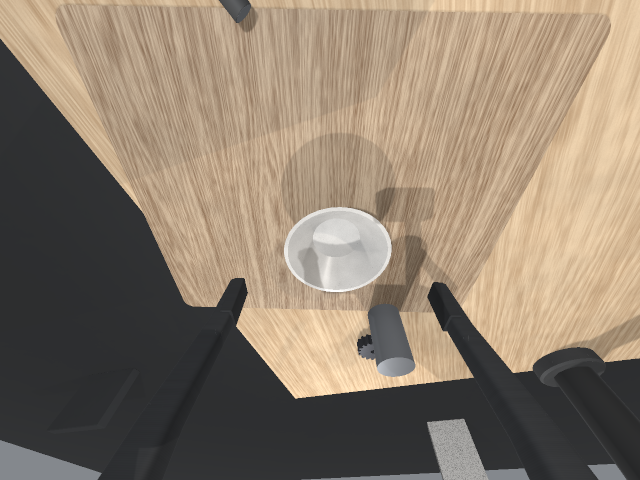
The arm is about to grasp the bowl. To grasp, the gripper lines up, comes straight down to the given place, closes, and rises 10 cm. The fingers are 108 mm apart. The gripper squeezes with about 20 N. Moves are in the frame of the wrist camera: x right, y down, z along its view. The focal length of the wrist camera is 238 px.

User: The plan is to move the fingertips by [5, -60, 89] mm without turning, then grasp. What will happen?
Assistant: It slips out as the fingers close.

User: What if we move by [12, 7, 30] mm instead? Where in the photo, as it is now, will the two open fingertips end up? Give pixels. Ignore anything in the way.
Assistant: [276, 286] and [426, 290]

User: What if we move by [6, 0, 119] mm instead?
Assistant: [285, 264] and [384, 266]

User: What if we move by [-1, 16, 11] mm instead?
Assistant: [249, 306] and [419, 310]

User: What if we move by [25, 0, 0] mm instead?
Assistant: [287, 285] and [471, 289]

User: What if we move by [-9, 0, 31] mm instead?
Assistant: [246, 277] and [396, 280]

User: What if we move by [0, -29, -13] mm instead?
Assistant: [238, 235] and [441, 240]

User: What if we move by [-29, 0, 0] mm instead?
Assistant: [197, 285] and [380, 289]

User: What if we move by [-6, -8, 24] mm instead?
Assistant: [248, 267] and [404, 271]
